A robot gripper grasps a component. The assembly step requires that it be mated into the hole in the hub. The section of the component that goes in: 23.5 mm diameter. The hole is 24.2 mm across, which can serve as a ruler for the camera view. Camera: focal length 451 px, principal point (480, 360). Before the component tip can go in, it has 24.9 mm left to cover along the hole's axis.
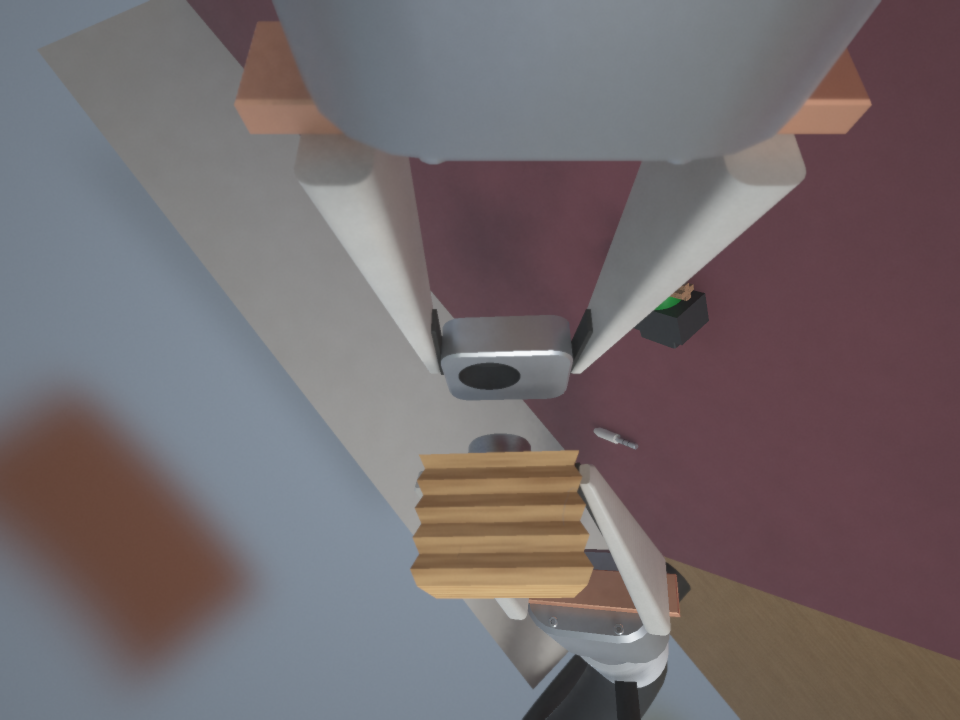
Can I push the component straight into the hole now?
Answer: Not yet. Swing the component's back end 5° away from the camera, pivoting on its leading end. Move the component 4 mm left and 8 mm towards the camera. Then push it straight in.
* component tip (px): (499, 445)
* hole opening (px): (489, 377)
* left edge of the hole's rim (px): (458, 377)
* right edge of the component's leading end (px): (529, 445)
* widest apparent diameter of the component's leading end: 59 px
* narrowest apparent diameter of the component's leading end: 23 px
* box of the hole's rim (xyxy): [458, 362, 520, 389]
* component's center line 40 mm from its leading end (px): (502, 560)
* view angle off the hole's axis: 64°
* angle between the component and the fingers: 79°
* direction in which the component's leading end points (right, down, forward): [0.00, -0.84, 0.54]
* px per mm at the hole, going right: 2.6
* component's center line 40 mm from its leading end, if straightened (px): (500, 561)
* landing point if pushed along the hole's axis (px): (498, 385)
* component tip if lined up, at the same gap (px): (489, 439)
